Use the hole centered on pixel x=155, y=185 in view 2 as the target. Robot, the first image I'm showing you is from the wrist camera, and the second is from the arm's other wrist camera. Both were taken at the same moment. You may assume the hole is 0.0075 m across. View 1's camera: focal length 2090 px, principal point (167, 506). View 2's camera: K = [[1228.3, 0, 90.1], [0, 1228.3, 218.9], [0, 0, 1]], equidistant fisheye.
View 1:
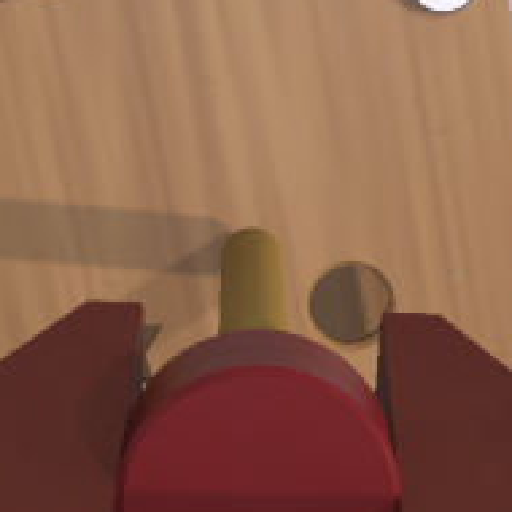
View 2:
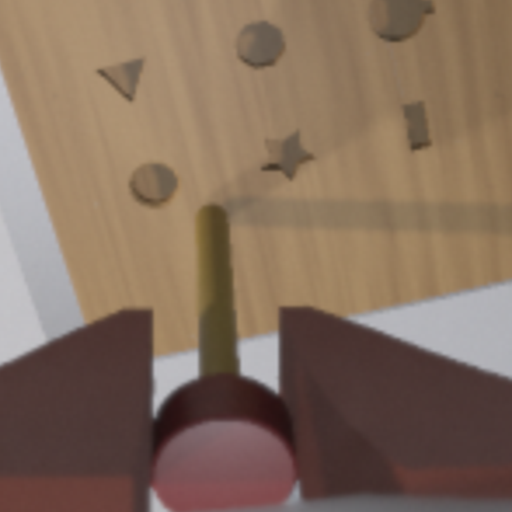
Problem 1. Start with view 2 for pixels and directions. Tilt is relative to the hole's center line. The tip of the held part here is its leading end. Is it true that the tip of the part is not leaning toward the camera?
Yes
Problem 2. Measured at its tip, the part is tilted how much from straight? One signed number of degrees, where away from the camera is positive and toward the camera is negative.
+1.9°
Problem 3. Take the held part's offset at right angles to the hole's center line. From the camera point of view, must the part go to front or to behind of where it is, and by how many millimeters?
To front, 5.1 mm
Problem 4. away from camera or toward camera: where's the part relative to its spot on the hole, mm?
away from camera, 5.1 mm
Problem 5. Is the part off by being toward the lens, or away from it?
Away from the lens, 5.1 mm.
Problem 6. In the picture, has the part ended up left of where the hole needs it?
No
